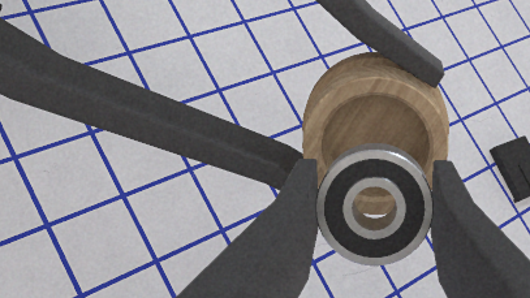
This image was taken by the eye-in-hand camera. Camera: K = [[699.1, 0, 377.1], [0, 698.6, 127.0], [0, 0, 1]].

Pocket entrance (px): (375, 148)
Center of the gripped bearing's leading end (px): (374, 197)
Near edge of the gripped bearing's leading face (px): (375, 142)
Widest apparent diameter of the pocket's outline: 109 px
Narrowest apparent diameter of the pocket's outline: 102 px
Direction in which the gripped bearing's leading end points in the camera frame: [0.01, -0.10, 0.99]
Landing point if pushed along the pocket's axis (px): (375, 180)

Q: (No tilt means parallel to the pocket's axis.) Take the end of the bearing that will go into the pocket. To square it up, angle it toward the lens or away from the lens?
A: Toward the lens

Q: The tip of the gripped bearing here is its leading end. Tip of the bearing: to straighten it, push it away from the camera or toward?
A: Toward

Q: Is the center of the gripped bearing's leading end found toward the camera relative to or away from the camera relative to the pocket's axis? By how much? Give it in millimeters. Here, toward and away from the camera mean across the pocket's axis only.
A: 8.4 mm away

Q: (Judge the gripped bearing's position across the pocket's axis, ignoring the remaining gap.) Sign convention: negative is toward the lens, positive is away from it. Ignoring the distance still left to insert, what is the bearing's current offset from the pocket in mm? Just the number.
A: 8.4
